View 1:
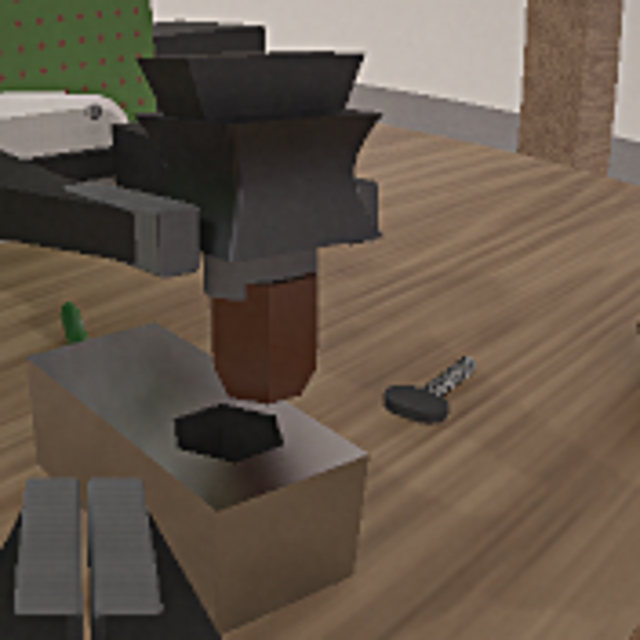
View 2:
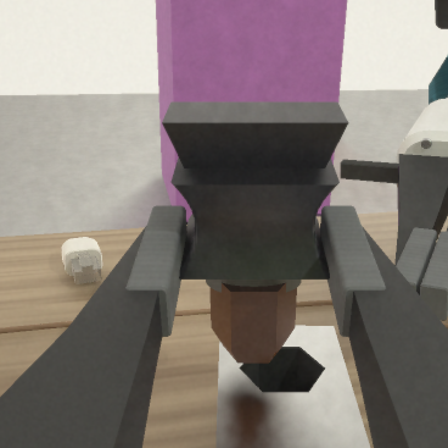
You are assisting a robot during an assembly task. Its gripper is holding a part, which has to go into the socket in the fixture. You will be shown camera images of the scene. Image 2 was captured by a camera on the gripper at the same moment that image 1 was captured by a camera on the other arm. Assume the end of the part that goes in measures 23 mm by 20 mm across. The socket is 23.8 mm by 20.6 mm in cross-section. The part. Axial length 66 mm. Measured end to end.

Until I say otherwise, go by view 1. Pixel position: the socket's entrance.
(227, 431)

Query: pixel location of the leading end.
(263, 388)

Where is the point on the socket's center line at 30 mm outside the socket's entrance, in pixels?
(229, 292)

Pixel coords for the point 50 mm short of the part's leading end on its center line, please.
(258, 140)

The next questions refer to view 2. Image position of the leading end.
(253, 345)

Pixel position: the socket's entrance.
(282, 368)

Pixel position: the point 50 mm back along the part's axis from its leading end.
(254, 179)

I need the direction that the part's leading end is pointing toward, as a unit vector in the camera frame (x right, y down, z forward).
[0.00, 0.88, 0.47]

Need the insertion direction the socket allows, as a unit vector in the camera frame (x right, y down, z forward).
[-0.02, 0.92, 0.39]

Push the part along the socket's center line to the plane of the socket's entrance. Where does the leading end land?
(252, 367)

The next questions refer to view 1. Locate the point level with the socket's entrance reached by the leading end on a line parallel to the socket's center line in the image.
(261, 420)

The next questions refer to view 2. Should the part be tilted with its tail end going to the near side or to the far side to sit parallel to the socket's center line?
Far side

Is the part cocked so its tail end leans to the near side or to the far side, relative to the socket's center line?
Near side

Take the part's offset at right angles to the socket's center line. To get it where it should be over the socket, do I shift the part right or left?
right

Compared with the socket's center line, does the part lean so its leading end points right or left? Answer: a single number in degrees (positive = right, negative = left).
+1

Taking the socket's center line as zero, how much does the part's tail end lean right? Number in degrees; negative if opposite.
-1
